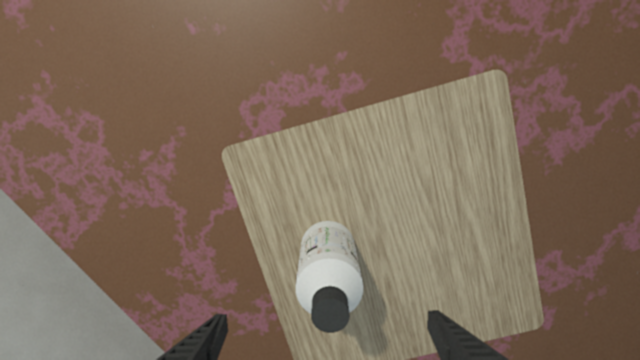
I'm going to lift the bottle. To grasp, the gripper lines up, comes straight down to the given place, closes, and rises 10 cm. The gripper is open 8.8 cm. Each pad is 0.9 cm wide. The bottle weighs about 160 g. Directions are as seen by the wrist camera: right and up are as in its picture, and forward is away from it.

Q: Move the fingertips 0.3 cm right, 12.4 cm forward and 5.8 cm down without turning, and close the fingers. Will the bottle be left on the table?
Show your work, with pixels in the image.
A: Open fingertips: (271, 335) and (384, 333)
Their height above the table: 10.1 cm
Way in: clear.
Between the pads: nothing. They close 0.9 cm to the side of it.
Answer: Yes

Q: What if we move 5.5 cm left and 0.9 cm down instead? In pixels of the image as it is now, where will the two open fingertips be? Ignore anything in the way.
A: (104, 342) and (302, 339)

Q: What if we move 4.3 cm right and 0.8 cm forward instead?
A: (325, 315) and (516, 312)

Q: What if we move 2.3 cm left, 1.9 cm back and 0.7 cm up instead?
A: (155, 322) and (381, 318)

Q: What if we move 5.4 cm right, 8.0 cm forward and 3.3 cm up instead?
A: (339, 225) and (473, 223)

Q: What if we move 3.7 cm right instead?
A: (311, 322) and (511, 319)

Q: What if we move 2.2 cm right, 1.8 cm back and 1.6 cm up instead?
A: (272, 300) and (497, 297)

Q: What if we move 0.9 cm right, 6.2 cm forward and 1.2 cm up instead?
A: (267, 263) and (411, 261)

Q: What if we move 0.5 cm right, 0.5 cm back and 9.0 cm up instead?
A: (235, 117) and (441, 112)
